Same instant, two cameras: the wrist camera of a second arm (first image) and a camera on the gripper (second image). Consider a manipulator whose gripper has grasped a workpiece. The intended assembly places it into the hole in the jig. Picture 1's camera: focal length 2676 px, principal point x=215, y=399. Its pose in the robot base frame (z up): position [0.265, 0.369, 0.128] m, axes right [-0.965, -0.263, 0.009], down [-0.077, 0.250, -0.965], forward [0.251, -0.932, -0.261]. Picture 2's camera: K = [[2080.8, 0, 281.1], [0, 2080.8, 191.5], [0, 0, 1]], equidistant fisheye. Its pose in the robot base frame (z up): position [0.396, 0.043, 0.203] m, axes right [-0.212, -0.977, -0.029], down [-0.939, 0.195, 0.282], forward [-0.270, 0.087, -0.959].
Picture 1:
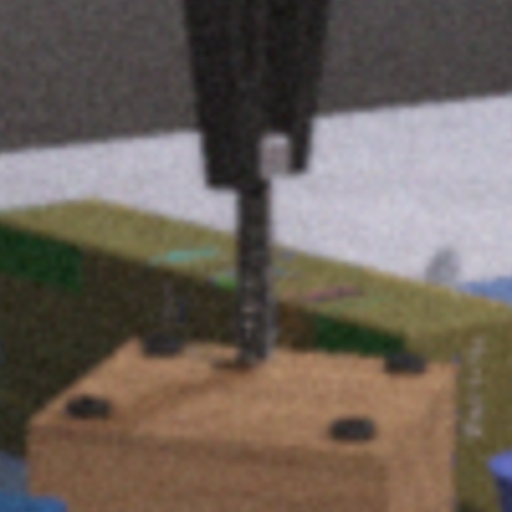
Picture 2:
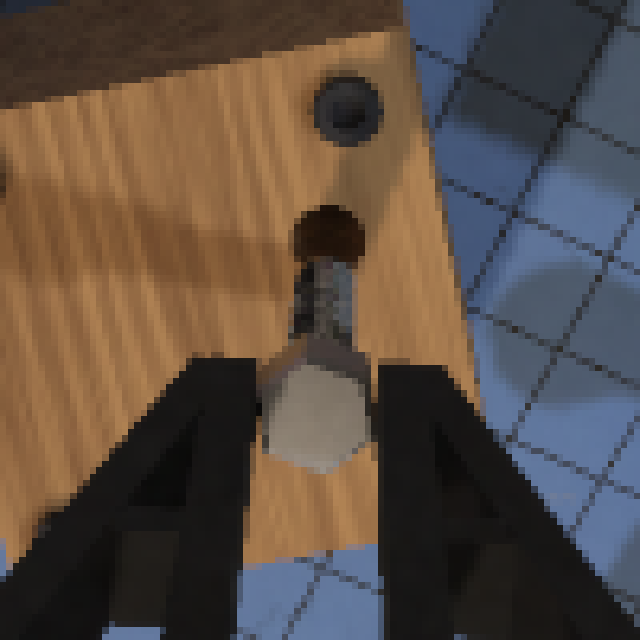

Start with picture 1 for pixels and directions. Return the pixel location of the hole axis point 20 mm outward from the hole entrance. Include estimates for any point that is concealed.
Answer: x=233, y=209

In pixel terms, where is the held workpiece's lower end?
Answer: x=254, y=358

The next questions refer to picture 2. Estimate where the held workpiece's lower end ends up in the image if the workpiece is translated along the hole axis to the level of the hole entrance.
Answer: x=325, y=280

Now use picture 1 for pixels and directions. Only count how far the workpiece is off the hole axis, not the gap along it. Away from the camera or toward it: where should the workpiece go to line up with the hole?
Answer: Away from it

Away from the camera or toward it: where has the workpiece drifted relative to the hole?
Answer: Toward it

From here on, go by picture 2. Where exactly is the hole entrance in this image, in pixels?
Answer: x=328, y=241

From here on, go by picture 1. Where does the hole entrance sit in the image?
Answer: x=232, y=366

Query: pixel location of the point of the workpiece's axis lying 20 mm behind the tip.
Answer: x=254, y=201

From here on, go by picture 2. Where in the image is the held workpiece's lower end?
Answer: x=325, y=285

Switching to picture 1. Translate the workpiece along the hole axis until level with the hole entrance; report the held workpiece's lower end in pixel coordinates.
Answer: x=254, y=369

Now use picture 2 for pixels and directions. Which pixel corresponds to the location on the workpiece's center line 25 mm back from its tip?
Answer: x=316, y=400

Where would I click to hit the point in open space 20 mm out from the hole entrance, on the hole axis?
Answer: x=326, y=327
